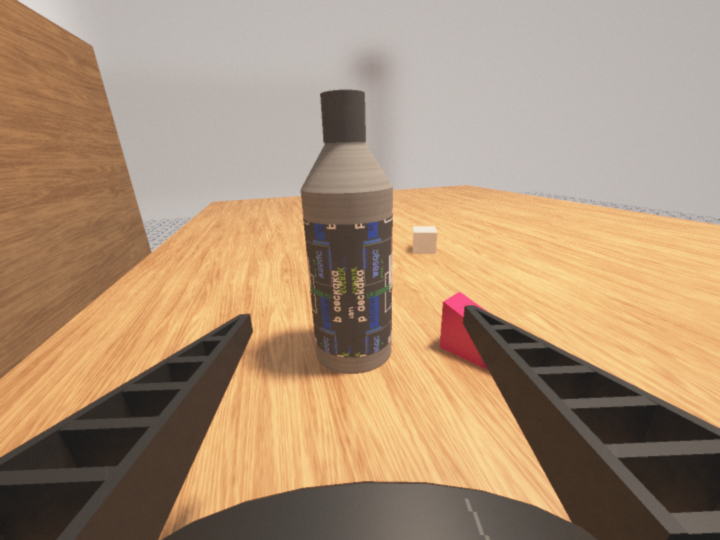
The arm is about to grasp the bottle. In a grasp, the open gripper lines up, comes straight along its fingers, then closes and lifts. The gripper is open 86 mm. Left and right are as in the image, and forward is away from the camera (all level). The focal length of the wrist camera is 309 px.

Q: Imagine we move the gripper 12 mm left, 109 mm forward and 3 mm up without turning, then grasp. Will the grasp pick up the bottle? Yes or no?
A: Yes
